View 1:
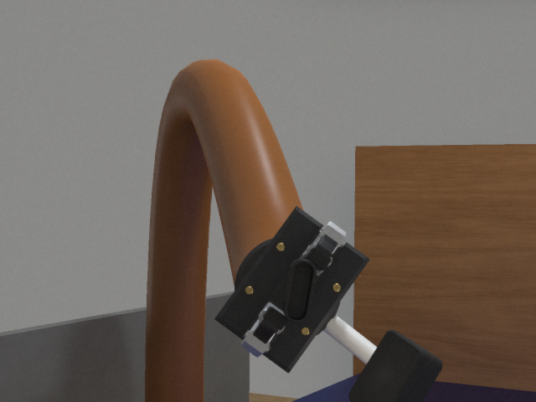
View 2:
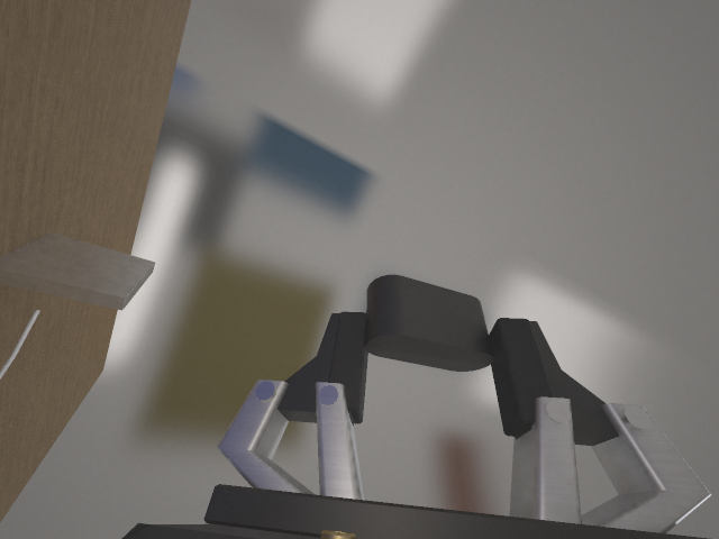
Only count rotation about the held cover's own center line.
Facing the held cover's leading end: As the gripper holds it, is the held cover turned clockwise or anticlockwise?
Anticlockwise

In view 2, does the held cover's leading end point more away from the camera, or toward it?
Away

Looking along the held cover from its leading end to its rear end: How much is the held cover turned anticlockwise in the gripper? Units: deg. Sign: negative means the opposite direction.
+26

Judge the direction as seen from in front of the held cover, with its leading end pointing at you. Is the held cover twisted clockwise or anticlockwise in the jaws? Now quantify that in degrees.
26° anticlockwise

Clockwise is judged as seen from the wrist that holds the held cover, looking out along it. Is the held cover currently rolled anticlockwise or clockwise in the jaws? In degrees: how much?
26° clockwise
